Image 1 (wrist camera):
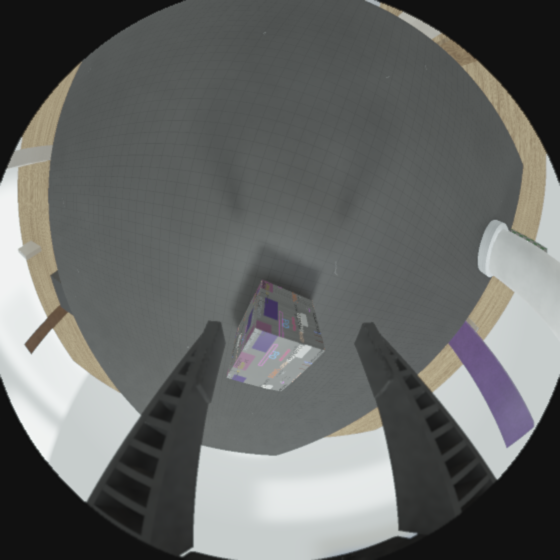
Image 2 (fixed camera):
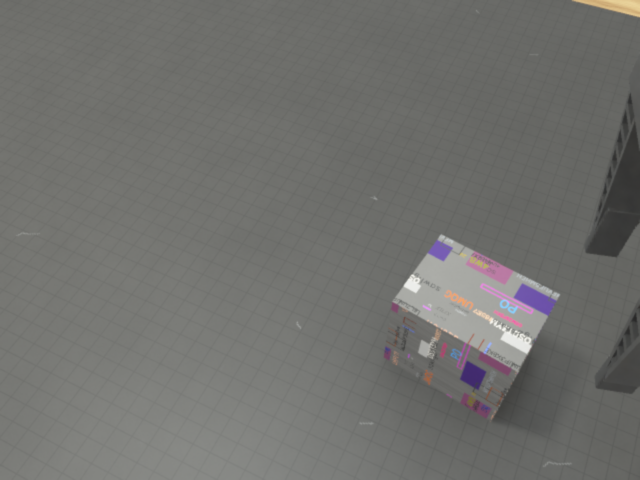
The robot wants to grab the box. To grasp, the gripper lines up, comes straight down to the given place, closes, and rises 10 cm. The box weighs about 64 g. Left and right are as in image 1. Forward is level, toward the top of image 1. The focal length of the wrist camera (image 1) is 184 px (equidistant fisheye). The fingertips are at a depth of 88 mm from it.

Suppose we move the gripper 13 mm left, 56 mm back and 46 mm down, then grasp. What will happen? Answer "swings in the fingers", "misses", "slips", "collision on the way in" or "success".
success
